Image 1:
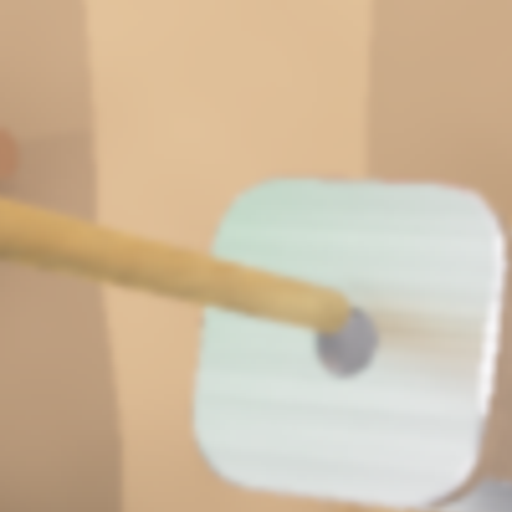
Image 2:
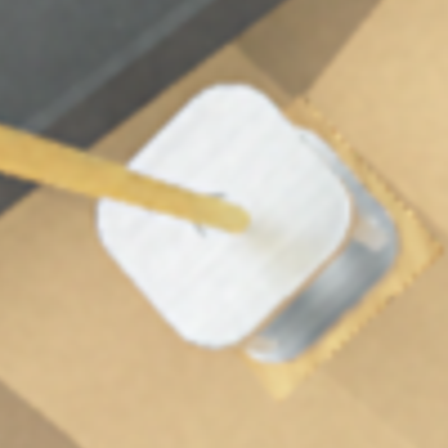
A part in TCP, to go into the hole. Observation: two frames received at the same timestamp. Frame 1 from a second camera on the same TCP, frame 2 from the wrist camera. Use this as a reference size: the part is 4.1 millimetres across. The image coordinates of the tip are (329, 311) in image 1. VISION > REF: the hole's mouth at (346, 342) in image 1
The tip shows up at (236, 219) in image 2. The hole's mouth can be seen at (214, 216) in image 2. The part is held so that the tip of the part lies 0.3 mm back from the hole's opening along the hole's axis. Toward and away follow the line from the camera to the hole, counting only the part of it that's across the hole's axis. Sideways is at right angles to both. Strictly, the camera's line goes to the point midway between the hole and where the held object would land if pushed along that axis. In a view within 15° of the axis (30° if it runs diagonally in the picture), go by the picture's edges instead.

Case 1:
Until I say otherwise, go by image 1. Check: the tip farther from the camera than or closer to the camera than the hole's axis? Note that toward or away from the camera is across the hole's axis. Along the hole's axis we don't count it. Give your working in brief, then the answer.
Image 1: tip at (329, 311), hole at (346, 342)
Image 2: tip at (236, 219), hole at (214, 216)
Let g be the gap along the axis, d the offset away from image 1's camera, and s the offset downward in image 1
s ≈ -2.3 mm
In image 1 it looks 2.1 mm out along the axis: 0.49 g + 0.87 d + 0.01 s = 2.1
In image 2 it looks -2.8 mm out along the axis: 0.35 g - 0.48 d + 0.81 s = -2.8
Solving: g = 0.4 mm, d = 2.2 mm
Final answer: Farther
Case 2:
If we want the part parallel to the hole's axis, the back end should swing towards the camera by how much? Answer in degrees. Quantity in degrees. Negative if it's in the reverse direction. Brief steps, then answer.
If it were straight, the part would be seen about 30° from end-on
It's seen about 25° from end-on
Its back end leans 30 - 25 = 5° closer to the camera, so its tip points farther from the camera
Final answer: -5
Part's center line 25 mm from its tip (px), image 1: (200, 279)
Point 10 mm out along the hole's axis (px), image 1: (291, 328)
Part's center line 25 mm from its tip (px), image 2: (158, 196)
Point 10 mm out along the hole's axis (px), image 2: (189, 204)
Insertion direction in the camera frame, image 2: [0.28, 0.07, 0.96]
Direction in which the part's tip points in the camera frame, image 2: [0.34, 0.03, 0.94]
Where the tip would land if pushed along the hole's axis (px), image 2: (236, 220)
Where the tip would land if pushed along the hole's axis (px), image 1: (331, 311)
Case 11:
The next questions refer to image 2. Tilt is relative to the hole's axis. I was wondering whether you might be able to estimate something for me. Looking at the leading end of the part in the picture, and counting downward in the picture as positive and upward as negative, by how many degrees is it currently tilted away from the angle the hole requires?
-3°
